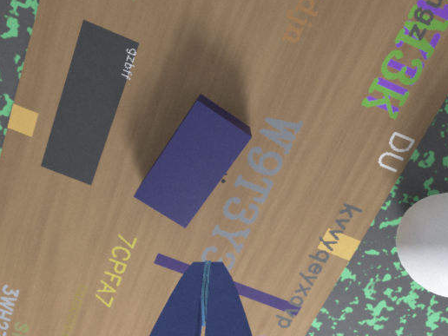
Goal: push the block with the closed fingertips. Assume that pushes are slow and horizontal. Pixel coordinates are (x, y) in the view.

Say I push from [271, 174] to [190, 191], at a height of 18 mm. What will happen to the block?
It slides, and turns clockwise by about 25° (seen from above).
